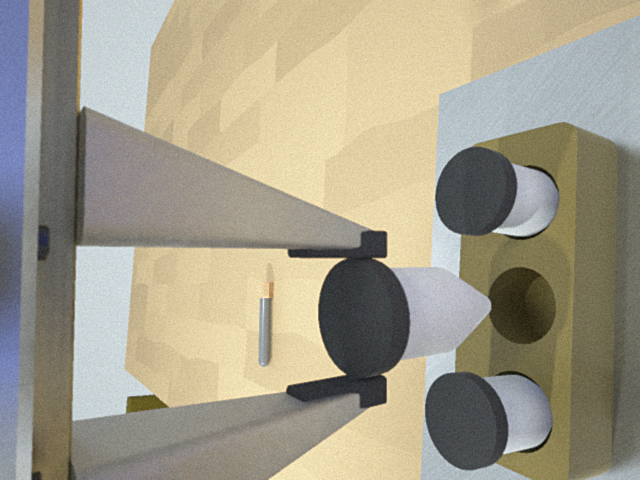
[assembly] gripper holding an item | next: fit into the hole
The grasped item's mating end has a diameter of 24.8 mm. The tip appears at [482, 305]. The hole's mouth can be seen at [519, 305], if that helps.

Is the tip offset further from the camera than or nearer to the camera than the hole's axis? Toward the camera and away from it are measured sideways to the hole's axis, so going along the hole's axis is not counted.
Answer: Nearer

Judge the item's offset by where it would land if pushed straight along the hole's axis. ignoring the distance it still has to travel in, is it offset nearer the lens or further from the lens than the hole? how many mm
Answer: nearer the lens, 7.1 mm

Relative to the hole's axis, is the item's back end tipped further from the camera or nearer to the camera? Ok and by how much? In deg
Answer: 3.1° nearer

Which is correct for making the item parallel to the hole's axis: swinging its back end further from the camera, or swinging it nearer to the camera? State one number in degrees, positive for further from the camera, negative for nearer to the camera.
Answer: 3.1

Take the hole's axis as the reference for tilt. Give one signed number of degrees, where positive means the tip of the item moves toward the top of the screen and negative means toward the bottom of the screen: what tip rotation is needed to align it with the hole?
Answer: -4.2
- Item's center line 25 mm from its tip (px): [428, 310]
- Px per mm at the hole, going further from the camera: 2.5
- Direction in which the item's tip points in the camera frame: [0.82, 0.02, 0.57]
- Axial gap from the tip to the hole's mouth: 28.9 mm
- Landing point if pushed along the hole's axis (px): [537, 306]
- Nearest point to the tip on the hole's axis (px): [464, 303]
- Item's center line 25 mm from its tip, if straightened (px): [425, 303]
